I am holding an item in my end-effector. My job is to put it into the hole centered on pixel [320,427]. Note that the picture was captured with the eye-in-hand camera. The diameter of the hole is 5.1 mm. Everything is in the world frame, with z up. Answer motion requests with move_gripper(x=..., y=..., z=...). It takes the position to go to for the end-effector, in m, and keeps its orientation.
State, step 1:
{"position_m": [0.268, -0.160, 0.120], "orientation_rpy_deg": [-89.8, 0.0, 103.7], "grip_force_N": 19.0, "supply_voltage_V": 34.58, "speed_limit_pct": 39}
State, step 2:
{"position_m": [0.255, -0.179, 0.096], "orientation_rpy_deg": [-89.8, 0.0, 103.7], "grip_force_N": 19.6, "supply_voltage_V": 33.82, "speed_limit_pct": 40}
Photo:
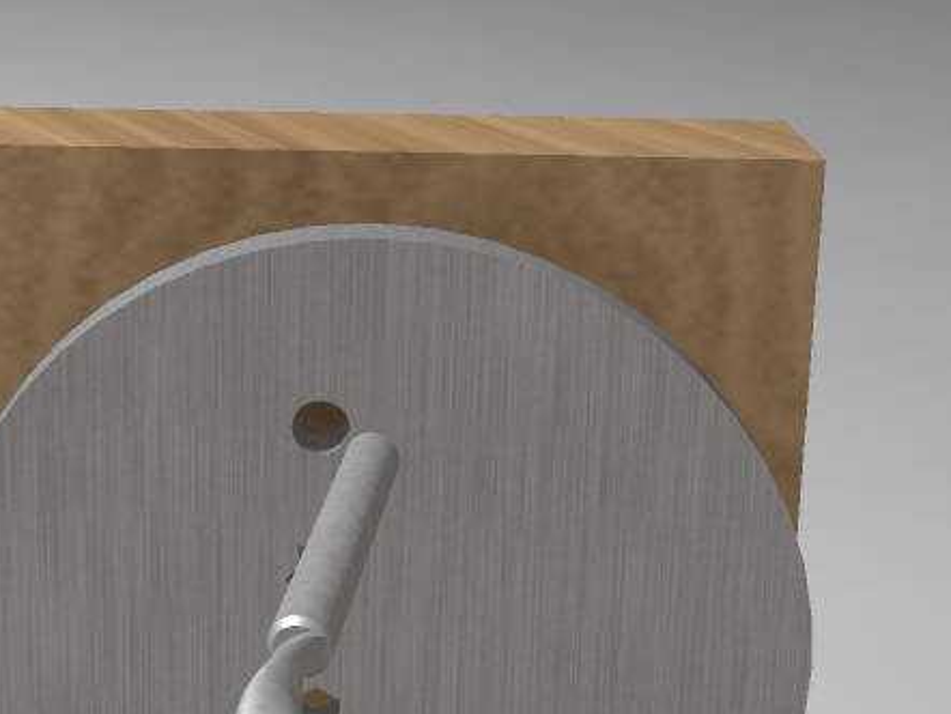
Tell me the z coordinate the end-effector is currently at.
0.096
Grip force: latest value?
19.6 N
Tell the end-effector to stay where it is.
move_gripper(x=0.255, y=-0.179, z=0.096)
